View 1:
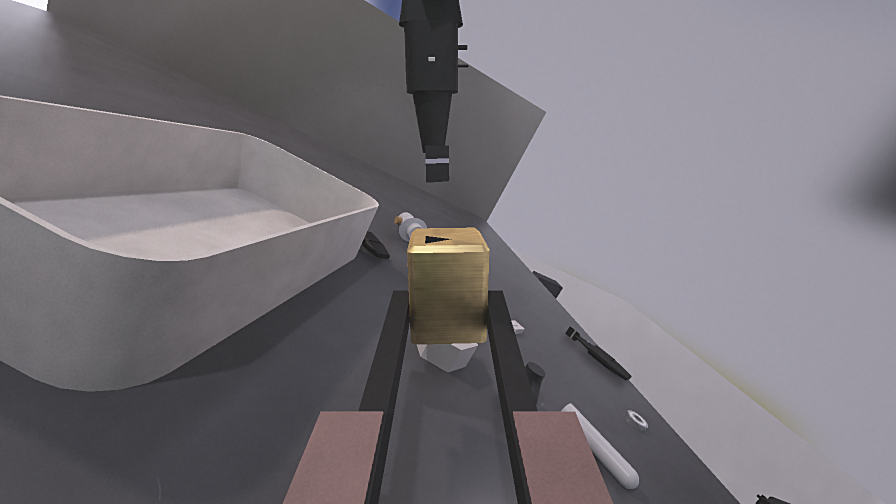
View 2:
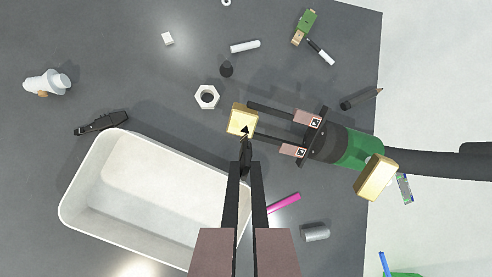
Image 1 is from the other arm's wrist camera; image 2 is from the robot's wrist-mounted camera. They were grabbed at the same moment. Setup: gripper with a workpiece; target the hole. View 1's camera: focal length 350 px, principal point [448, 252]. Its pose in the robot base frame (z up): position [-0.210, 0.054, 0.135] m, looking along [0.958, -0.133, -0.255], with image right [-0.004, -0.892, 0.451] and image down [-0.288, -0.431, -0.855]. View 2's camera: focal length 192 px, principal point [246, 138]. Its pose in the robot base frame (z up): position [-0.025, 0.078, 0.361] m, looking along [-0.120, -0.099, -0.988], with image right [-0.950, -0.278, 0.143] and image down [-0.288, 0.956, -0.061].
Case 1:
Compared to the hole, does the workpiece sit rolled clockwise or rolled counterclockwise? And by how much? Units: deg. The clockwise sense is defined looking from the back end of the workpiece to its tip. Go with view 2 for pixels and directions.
0 deg

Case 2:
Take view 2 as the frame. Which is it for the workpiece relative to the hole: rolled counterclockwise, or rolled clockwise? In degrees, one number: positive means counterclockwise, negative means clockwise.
0

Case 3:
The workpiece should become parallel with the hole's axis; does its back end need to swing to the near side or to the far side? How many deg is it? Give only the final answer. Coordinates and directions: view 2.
0 deg

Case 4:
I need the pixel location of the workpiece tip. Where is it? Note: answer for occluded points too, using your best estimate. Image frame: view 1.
[434, 181]

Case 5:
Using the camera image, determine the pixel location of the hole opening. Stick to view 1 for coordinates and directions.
[434, 239]

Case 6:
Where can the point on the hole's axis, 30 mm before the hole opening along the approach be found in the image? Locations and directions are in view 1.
[433, 173]

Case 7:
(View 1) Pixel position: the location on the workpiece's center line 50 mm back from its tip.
[431, 54]

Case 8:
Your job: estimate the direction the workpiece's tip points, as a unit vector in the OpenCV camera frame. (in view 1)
[0.01, 0.96, 0.29]

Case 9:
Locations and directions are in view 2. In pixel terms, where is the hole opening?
[245, 130]

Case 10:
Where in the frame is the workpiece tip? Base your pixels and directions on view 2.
[245, 136]

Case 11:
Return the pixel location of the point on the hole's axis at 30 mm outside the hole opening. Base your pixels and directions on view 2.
[245, 138]

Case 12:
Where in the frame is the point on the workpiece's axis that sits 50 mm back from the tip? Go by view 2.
[245, 155]

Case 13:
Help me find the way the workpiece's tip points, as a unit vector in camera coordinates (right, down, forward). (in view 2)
[0.00, -0.38, 0.92]

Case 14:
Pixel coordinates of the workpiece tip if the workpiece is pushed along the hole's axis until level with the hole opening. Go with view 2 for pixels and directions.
[245, 129]

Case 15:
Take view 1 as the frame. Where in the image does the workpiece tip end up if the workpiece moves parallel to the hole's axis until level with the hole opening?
[434, 239]
